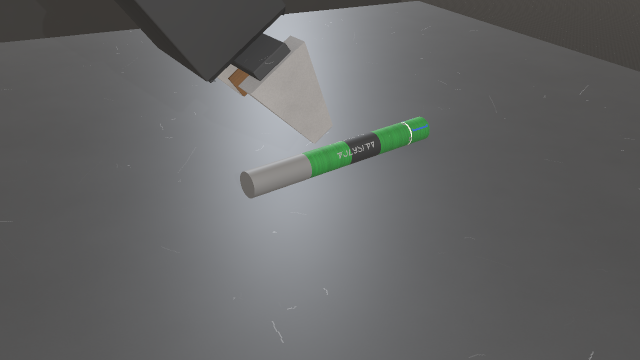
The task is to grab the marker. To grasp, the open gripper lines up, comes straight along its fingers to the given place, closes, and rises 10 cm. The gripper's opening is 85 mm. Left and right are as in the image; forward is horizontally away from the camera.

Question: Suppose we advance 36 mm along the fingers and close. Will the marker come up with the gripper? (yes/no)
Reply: yes
